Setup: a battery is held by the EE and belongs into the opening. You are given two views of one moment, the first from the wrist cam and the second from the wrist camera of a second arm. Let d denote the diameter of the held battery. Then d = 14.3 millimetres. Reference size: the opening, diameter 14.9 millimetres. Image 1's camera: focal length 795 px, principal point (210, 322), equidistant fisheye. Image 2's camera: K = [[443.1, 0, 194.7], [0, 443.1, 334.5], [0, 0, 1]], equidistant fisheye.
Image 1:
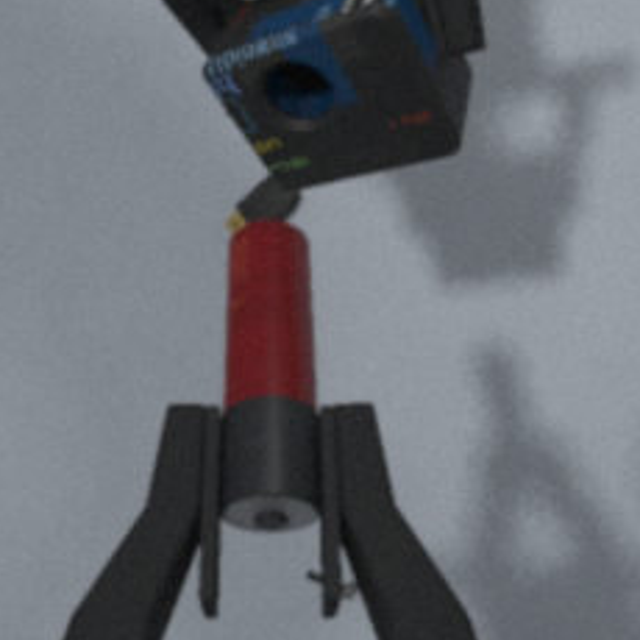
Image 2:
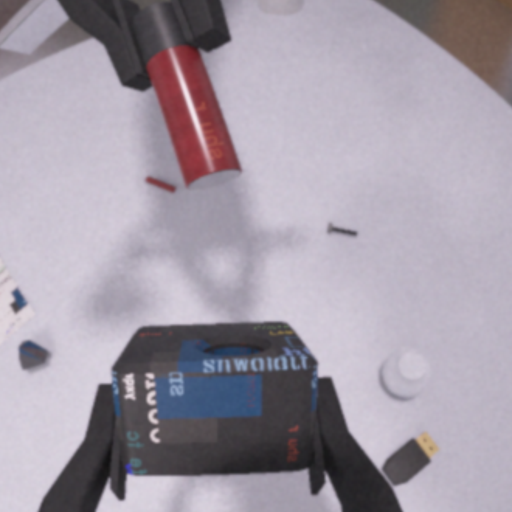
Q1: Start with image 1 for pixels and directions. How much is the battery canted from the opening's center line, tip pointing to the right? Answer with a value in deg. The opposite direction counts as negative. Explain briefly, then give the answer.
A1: Tip at (268, 246)
50 mm back along its center line: (270, 516)
If it were straight, that would be at (166, 501)
The difference has a component of 99.9 px to the right
At about 7.12 px/mm, that's 99.9 / 7.12 = 14.0 mm
Its tail end leans asin(14.0 / 50) = 16° that way, so its tip points to the left
Answer: -16

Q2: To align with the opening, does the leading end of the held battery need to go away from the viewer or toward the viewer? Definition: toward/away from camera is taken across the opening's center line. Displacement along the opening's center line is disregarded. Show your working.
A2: Image 1: tip at (268, 246), opening at (296, 96)
Image 2: tip at (214, 180), opening at (233, 344)
Let g be the gap along the axis, d the offset away from image 1's camera, and s the offset to the right in image 1
s ≈ 6.1 mm
In image 1 it looks 25.7 mm out along the axis: 0.63 g + 0.77 d - 0.02 s = 25.7
In image 2 it looks 38.9 mm out along the axis: 0.96 g + 0.2 d + 0.19 s = 38.9
Solving: g = 39.0 mm, d = 1.7 mm
Answer: Toward

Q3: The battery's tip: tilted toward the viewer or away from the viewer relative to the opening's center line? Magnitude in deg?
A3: 5° away
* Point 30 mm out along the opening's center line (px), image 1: (253, 193)
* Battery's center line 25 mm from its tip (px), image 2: (184, 91)
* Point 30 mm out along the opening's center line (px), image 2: (230, 216)
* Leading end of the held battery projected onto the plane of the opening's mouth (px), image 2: (220, 339)
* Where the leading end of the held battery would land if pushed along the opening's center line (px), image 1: (321, 112)

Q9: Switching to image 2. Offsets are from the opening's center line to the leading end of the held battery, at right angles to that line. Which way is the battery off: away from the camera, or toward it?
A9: away

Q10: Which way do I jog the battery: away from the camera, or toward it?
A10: toward
